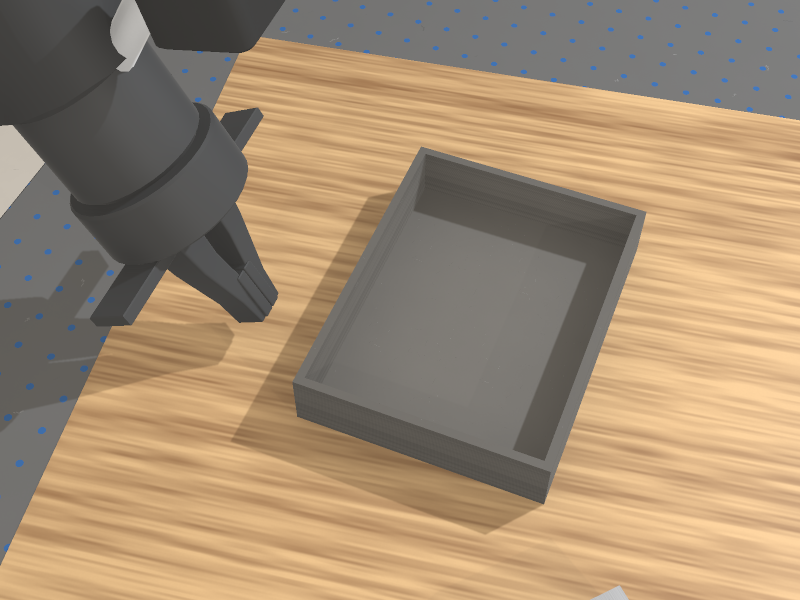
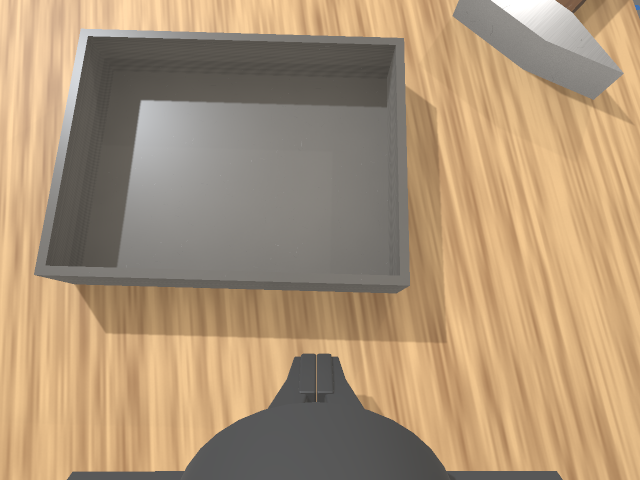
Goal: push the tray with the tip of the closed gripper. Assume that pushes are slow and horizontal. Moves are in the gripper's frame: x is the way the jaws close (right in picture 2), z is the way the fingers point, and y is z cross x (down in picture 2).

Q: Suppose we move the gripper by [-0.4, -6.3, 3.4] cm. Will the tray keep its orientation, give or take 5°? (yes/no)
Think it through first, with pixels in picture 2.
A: The push goes from [316, 373] to [308, 206].
In picture 2, it goes mostly up.
The center of mass is at [241, 166]. Projected to the push's height, it's at [237, 157].
The push's line passes right of the center of mass.
Pushing up, right of the center of mass, turns it counterclockwise.
Answer: no

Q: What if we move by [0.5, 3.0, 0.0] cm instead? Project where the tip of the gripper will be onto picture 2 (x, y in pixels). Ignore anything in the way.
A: [327, 435]

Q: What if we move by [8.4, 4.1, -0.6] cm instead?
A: [514, 467]
